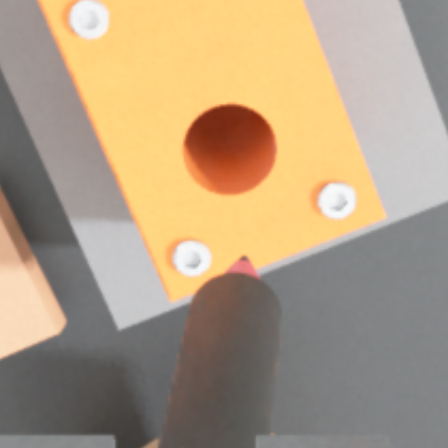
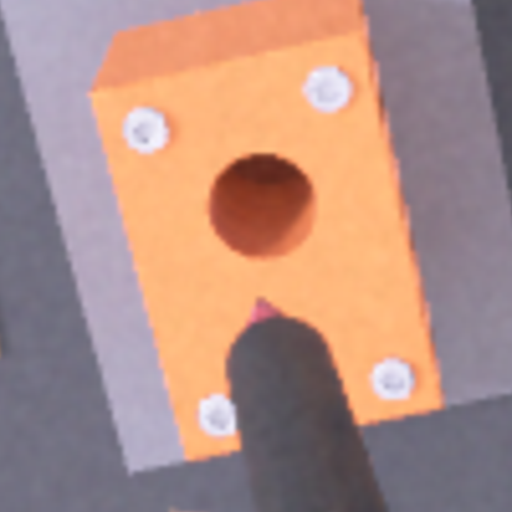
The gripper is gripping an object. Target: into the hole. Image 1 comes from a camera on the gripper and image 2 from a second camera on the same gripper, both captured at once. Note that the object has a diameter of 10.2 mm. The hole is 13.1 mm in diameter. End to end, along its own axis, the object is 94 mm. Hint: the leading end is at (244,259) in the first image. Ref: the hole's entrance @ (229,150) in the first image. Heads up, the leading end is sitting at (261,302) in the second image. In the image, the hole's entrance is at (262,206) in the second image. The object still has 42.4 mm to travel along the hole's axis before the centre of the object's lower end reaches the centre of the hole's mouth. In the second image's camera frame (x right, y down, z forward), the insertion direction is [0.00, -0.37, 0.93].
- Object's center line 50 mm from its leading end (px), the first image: (216,433)
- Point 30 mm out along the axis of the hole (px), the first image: (242,214)
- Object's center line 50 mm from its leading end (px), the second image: (317,500)
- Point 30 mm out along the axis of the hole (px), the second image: (257,281)
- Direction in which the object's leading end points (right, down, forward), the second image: [-0.11, -0.38, 0.92]
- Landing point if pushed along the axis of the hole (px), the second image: (268,194)
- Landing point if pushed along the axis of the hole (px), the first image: (226,161)

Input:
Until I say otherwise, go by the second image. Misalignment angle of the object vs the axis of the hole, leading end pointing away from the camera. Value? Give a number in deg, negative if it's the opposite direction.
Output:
0

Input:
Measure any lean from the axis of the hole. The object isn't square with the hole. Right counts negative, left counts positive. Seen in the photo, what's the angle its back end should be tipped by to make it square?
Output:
6°

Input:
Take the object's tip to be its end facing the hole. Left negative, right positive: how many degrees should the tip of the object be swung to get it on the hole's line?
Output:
6°

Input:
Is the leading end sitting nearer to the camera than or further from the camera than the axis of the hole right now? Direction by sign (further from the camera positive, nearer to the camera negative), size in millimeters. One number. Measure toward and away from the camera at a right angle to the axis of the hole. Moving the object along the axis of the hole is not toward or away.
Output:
-2

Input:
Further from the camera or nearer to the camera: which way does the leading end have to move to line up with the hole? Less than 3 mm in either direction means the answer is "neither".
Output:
neither
